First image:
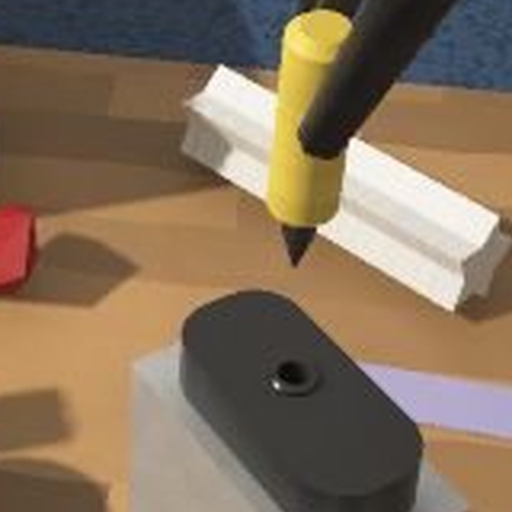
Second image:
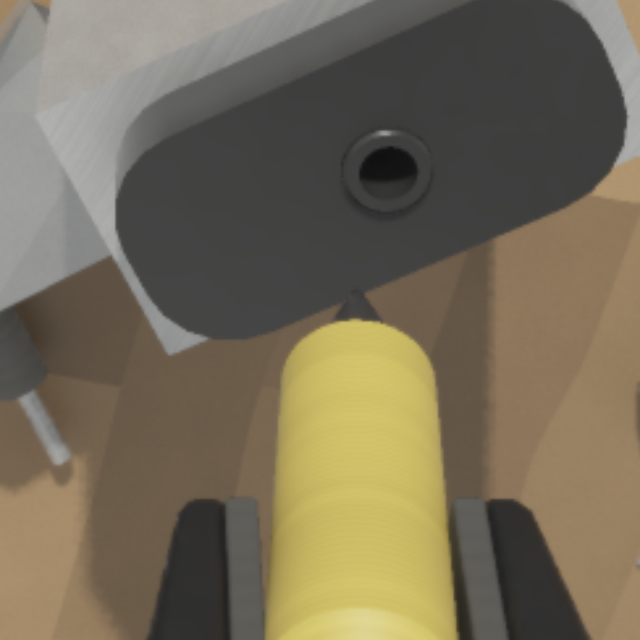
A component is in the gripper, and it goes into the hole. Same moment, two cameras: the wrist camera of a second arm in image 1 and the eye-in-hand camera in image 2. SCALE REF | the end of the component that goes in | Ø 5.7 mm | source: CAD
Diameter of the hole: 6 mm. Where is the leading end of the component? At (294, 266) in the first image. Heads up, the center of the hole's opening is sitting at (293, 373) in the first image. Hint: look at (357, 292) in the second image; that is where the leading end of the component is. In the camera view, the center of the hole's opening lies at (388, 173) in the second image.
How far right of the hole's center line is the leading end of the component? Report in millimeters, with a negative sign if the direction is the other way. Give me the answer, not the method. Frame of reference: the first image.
-1.6
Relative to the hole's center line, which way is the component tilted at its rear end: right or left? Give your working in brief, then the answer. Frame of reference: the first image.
Leading end at (294, 266)
50 mm back along its center line: (324, 35)
If it were straight, that would be at (315, 15)
The difference has a component of 10.3 px right
At about 6.7 px/mm, that's 10.3 / 6.7 = 1.5 mm
Its rear end leans asin(1.5 / 50) = 2° that way, so its leading end points left
=> Right
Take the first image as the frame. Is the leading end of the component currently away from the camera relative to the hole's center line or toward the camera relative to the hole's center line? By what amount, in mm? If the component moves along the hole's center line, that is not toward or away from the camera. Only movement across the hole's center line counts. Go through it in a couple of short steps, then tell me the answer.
The first image: leading end at (294, 266), hole at (293, 373)
The second image: leading end at (357, 292), hole at (388, 173)
Let g be the gap along the axis, d the offset away from the first image's camera, and s the offset to the right in the first image
s ≈ -1.6 mm
In the first image it looks 17.6 mm out along the axis: 0.71 g + 0.7 d = 17.6
In the second image it looks -5.5 mm across the axis (right is positive): 0.85 d - 0.52 s = -5.5
Solving: g = 32.1 mm, d = -7.4 mm
=> Toward, 7.4 mm
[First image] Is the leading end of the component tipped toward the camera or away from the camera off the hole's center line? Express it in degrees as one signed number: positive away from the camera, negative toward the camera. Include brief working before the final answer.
Leading end at (294, 266)
50 mm back along its center line: (324, 35)
If it were straight, that would be at (315, 15)
The difference has a component of 17.9 px toward the camera
At about 3.59 px/mm, that's 17.9 / 3.59 = 5.0 mm
Its rear end leans asin(5.0 / 50) = 6° that way, so its leading end points away from the camera
=> 6
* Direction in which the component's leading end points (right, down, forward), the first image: [-0.03, 0.77, 0.64]
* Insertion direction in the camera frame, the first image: [-0.02, 0.83, 0.55]
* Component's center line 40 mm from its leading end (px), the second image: (359, 587)
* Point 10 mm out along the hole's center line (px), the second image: (401, 215)
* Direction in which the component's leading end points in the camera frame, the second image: [0.10, -0.38, 0.92]
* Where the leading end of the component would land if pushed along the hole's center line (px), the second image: (322, 144)
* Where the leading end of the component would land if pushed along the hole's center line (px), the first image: (282, 401)
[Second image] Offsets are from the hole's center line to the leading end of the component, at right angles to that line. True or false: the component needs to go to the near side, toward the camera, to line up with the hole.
False
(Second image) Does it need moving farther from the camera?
Yes.
